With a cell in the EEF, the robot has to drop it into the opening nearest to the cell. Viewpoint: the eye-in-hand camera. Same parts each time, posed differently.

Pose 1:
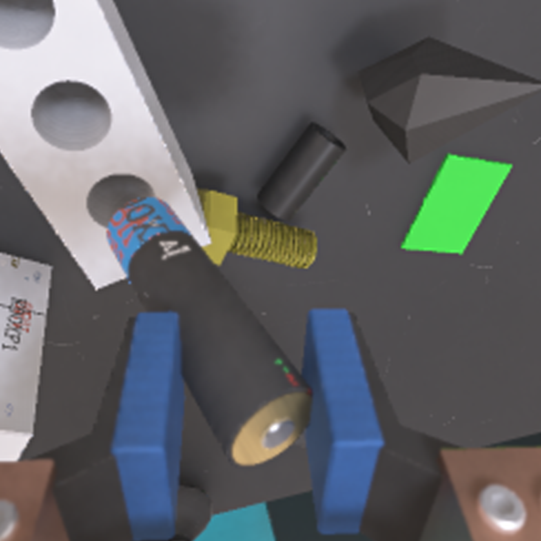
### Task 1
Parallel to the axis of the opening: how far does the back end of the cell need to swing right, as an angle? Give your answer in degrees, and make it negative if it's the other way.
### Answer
-16.6
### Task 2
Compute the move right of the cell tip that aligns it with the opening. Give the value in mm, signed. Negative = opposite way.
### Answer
-4.4
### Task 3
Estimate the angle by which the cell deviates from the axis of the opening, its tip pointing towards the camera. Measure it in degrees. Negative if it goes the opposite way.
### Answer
0.2
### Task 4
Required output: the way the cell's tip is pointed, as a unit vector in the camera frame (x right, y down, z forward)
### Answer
[-0.50, -0.49, 0.72]

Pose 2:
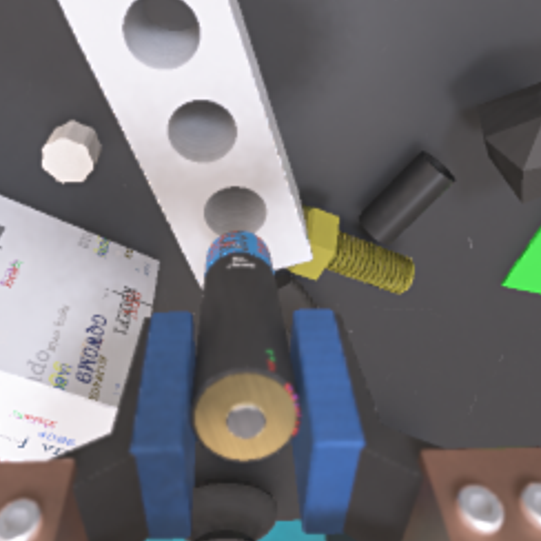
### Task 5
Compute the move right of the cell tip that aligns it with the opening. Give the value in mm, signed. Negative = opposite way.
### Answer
-0.5
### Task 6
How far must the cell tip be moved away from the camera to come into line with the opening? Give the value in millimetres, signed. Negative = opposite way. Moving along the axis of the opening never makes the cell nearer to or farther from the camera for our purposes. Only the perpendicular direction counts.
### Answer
-6.3
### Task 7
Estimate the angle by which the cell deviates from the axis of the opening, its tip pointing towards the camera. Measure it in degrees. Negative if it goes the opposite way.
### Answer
-16.4
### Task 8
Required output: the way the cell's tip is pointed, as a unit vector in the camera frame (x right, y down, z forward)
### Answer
[-0.04, -0.27, 0.96]

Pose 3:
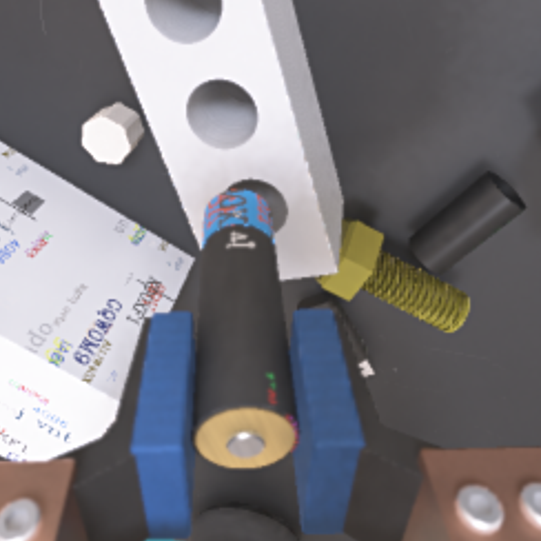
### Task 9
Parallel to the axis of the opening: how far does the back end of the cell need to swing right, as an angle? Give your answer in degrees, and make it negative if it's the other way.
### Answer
-13.4
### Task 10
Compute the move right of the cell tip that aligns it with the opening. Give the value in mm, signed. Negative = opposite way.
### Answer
3.4
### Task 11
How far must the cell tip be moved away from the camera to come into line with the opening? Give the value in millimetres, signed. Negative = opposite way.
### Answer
-1.7
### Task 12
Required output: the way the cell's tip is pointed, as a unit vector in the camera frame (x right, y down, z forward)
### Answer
[-0.04, -0.53, 0.84]

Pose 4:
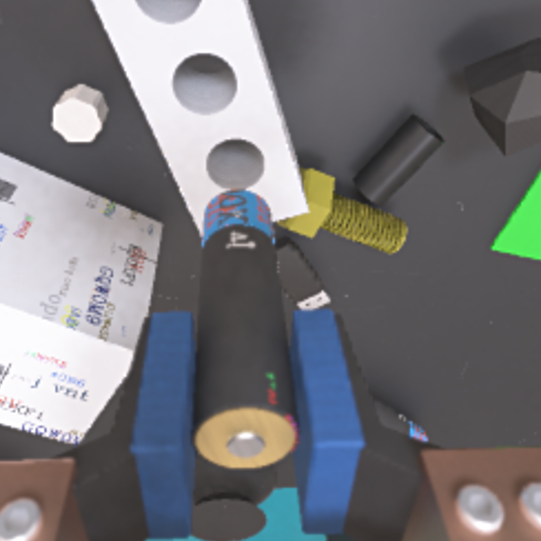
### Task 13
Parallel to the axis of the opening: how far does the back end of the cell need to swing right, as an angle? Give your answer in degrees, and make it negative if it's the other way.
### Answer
0.0
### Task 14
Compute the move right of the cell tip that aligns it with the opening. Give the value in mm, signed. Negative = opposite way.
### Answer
0.0
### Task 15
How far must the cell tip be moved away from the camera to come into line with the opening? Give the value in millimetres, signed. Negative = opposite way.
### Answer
0.0
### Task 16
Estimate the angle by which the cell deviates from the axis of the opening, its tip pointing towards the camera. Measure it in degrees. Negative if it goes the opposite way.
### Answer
0.0
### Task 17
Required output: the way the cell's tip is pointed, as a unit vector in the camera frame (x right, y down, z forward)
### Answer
[-0.04, -0.53, 0.84]

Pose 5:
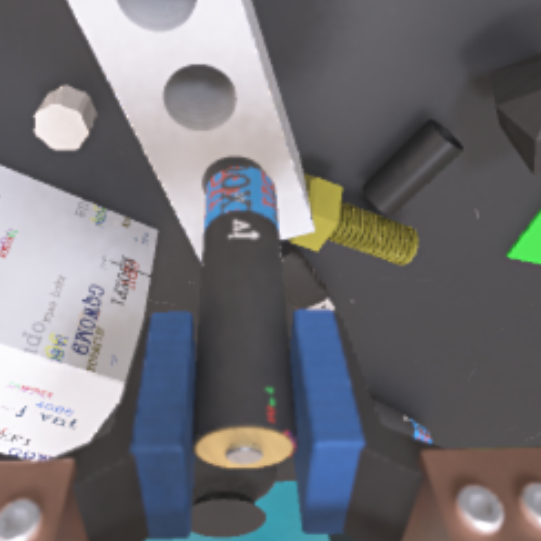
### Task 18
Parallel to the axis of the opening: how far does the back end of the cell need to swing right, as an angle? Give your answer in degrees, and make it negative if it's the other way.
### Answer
0.7
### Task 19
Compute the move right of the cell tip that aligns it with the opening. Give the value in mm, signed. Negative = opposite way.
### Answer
-1.6
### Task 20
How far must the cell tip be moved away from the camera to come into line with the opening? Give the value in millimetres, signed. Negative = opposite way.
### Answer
5.9
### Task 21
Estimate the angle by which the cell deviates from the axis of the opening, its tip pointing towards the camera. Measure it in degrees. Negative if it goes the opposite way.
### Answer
6.3
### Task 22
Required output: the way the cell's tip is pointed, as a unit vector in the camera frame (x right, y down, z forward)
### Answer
[-0.02, -0.67, 0.74]
